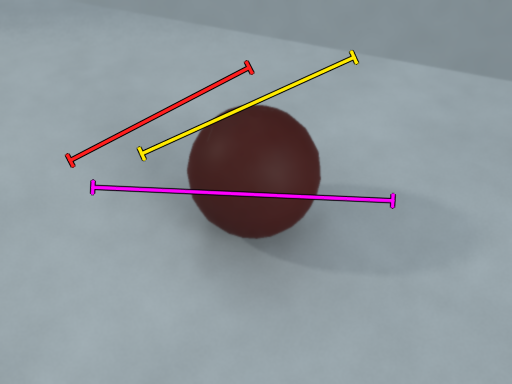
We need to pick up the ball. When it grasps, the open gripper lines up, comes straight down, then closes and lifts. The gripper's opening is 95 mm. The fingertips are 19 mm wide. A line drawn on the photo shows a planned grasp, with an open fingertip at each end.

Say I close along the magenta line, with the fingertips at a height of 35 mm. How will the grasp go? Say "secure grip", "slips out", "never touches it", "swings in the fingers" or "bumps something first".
slips out

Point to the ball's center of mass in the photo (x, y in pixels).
(254, 171)
